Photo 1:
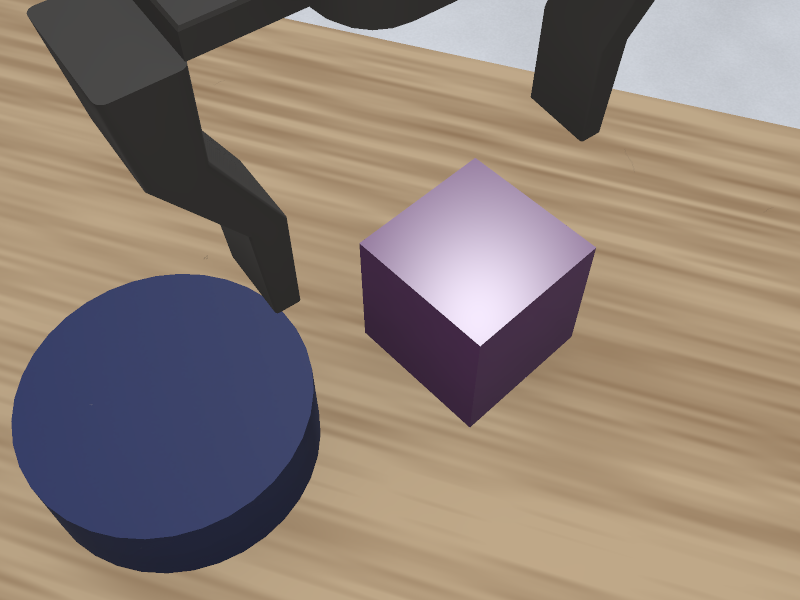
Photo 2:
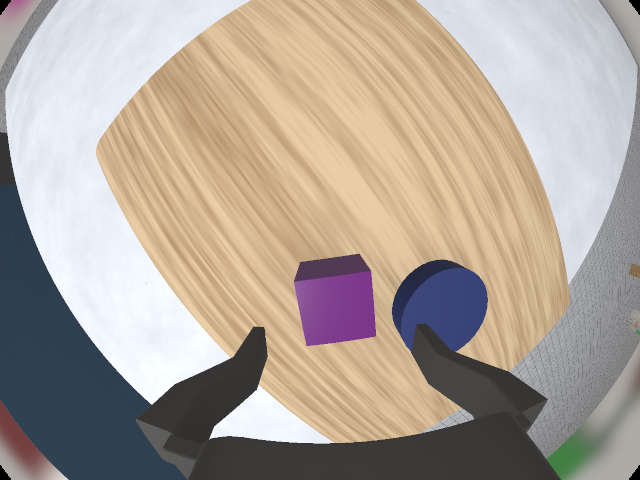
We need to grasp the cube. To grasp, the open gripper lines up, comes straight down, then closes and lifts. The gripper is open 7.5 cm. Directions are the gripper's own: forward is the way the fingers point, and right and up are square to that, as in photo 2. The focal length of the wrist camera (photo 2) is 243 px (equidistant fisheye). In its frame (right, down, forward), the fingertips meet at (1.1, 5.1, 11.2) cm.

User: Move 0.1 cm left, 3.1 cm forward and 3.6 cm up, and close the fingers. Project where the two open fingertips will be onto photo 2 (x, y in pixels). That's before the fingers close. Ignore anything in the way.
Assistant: (272, 258) and (401, 258)

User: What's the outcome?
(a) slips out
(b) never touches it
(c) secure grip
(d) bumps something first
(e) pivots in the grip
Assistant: c
